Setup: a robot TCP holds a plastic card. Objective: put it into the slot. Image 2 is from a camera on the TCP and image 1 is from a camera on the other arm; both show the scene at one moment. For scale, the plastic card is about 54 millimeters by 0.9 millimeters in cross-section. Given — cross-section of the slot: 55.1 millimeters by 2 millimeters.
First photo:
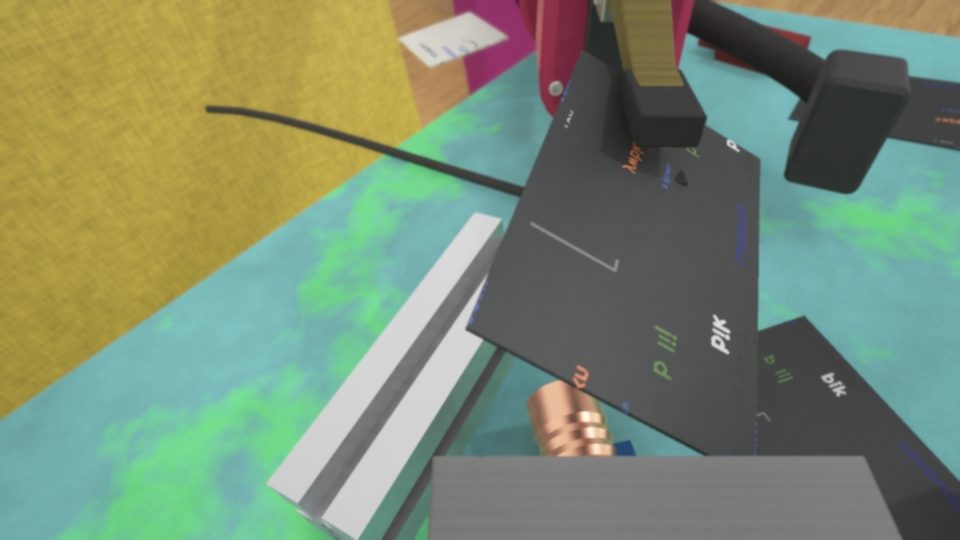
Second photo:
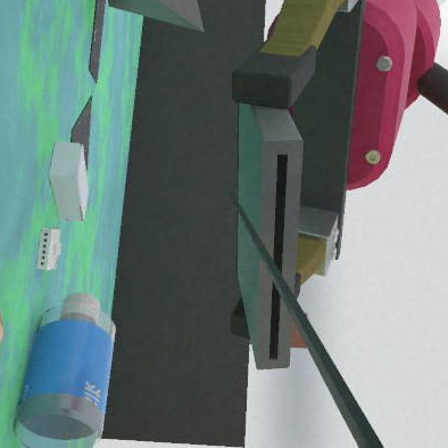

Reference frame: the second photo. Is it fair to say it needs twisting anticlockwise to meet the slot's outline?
No
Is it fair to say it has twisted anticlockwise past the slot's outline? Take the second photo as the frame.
Yes
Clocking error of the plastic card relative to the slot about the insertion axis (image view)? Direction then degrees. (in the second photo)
CCW 24.4 deg
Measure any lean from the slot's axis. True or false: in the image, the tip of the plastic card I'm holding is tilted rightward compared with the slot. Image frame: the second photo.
False
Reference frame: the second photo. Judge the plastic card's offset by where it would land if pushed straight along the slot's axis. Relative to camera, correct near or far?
Near
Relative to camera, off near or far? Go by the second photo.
Far
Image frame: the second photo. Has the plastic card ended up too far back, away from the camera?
Yes
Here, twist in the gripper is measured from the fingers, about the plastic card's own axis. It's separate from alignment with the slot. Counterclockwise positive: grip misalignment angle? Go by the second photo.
+26.6°
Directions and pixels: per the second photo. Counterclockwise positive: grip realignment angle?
-26.6°
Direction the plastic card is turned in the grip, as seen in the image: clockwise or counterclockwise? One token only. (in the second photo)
counterclockwise
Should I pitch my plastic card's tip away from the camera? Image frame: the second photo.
No.
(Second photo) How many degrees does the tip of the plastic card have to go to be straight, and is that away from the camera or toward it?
17.3°, toward the camera
